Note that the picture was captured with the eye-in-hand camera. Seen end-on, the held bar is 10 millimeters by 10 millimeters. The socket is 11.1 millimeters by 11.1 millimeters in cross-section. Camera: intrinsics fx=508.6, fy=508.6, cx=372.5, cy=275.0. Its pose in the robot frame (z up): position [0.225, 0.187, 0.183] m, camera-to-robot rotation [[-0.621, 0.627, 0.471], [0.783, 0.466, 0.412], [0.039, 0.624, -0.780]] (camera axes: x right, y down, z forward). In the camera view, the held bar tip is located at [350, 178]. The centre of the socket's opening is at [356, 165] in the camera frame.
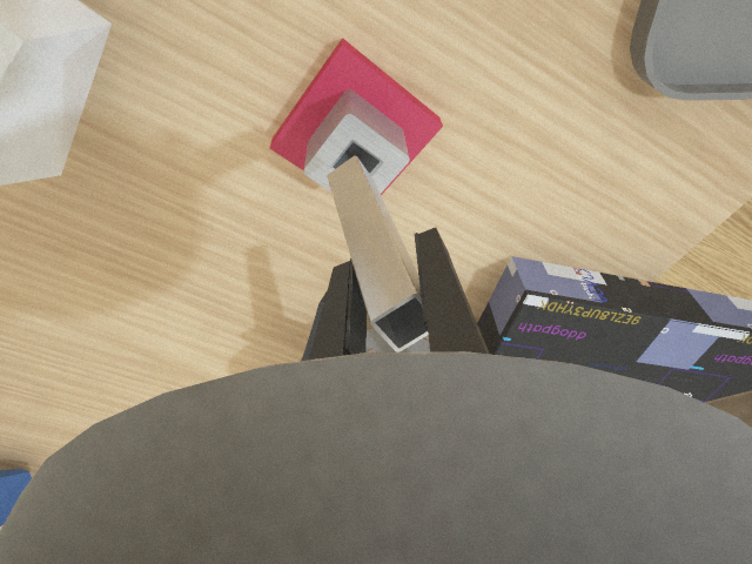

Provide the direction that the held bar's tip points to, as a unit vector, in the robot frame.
[0.15, -0.08, -0.99]
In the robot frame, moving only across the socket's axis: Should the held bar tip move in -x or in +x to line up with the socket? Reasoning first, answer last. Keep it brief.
Move right ≈ 1.7 mm, along [-0.62, 0.79, 0.00]
Move away from the camera ≈ 8.4 mm, along [0.79, 0.62, 0.00]
x: 1.7 × -0.62 + 8.4 × 0.79 = 5.6 mm
=> +x
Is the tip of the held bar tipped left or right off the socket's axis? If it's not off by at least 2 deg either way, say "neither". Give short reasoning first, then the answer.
Tip at [350, 178]
50 mm back along its center line: [390, 281]
If it were straight, that would be at [352, 297]
The difference has a component of 38.5 px right
At about 5.0 px/mm, that's 38.5 / 5.0 = 7.7 mm
Its back end leans asin(7.7 / 50) = 9° that way, so its tip points left
=> left
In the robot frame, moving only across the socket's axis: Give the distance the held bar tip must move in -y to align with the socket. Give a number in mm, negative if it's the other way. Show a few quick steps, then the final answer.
Move right ≈ 1.7 mm, along [-0.62, 0.79, 0.00]
Move away from the camera ≈ 8.4 mm, along [0.79, 0.62, 0.00]
y: 1.7 × 0.79 + 8.4 × 0.62 = 6.6 mm
=> -6.6
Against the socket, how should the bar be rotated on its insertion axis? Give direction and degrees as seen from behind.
Anticlockwise 19°
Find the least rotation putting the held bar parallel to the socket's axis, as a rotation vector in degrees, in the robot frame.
[5, 8, 0]
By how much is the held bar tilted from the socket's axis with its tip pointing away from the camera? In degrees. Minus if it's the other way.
4
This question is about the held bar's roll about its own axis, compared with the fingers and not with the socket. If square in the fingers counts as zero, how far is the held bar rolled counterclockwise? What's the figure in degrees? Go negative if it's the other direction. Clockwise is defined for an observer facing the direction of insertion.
6
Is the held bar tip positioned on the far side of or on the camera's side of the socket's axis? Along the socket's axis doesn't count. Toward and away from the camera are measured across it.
camera's side
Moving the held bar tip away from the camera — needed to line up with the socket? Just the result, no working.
yes
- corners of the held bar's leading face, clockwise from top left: [325, 175], [355, 154], [375, 181], [346, 201]
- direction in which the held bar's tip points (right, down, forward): [-0.19, -0.56, 0.80]
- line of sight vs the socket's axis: 26 deg
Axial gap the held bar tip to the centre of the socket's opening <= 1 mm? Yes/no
no
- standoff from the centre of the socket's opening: 24.8 mm
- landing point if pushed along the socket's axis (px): [350, 141]
